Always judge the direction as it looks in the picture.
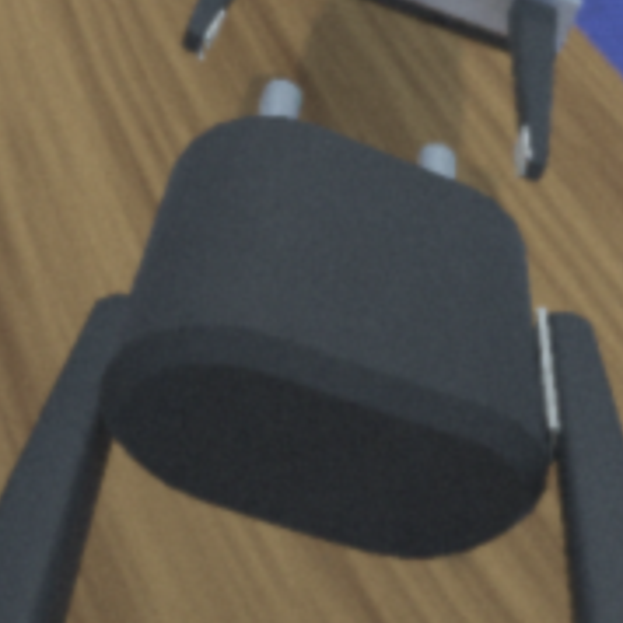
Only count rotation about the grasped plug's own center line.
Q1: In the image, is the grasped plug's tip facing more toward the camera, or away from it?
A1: away

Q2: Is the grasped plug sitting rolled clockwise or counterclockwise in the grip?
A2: clockwise
